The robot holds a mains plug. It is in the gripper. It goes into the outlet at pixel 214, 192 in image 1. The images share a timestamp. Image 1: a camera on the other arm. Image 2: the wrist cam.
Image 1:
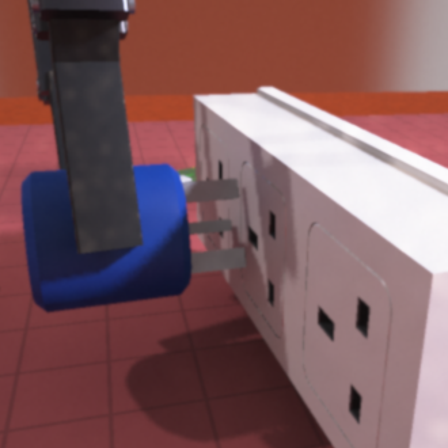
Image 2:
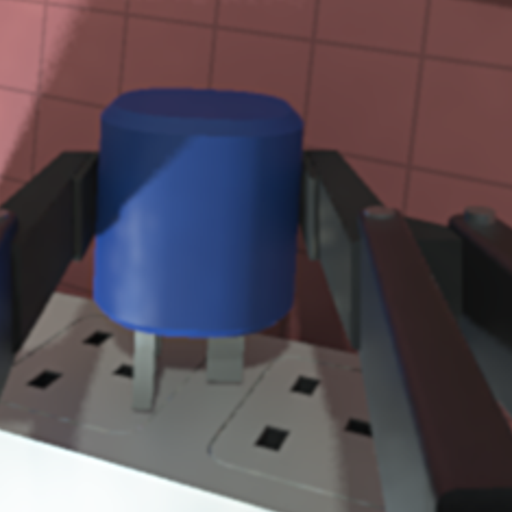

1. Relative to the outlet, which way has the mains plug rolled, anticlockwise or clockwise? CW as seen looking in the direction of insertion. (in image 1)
Anticlockwise

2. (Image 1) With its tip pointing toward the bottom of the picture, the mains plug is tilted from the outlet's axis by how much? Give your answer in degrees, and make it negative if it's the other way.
+1

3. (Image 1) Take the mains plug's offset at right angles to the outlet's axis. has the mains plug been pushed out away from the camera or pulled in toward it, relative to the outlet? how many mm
pulled in toward the camera, 31 mm

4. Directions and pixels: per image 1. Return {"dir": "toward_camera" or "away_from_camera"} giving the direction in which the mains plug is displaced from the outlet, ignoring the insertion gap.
{"dir": "toward_camera"}

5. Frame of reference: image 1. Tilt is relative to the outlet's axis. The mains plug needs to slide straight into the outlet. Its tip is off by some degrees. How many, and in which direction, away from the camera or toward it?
2 degrees, toward the camera.

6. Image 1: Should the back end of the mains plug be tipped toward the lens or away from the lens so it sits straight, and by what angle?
Toward the lens, 2°
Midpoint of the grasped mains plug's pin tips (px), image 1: (234, 224)
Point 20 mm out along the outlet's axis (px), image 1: (161, 197)
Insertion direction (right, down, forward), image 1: [0.92, -0.12, 0.36]
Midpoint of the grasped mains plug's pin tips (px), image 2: (190, 376)
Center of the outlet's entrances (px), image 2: (333, 420)
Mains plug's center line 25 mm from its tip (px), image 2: (195, 268)
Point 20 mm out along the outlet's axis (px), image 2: (335, 327)
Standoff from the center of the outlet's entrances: 2 mm
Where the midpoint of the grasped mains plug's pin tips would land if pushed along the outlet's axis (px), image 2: (190, 385)
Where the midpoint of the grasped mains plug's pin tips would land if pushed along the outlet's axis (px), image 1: (239, 223)
